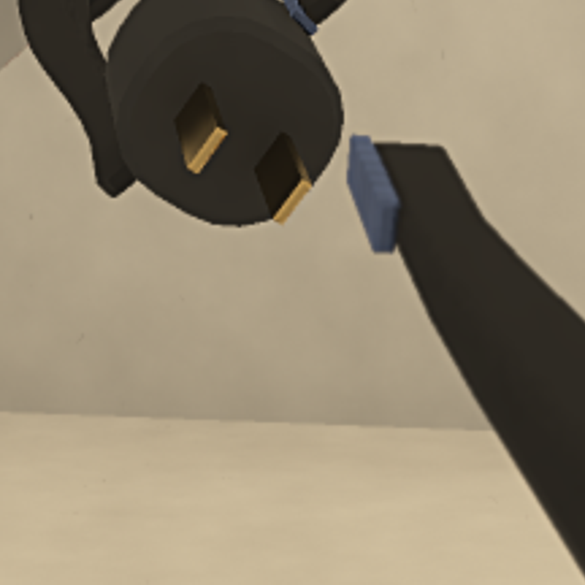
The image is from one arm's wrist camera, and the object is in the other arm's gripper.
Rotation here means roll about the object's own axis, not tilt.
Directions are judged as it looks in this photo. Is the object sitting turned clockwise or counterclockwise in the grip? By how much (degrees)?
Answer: 14° counterclockwise

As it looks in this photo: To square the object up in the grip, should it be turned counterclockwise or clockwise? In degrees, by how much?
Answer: 14° clockwise

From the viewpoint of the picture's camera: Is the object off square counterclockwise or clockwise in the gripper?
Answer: Counterclockwise

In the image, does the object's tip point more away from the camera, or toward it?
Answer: Toward

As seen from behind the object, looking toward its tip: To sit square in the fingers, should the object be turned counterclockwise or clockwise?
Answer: Counterclockwise
